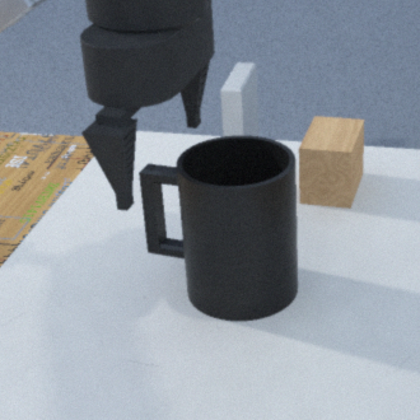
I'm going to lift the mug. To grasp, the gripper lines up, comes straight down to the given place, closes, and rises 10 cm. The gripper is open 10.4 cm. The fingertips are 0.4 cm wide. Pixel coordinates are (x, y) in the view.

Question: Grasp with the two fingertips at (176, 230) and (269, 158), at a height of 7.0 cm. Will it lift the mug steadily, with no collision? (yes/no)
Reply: yes
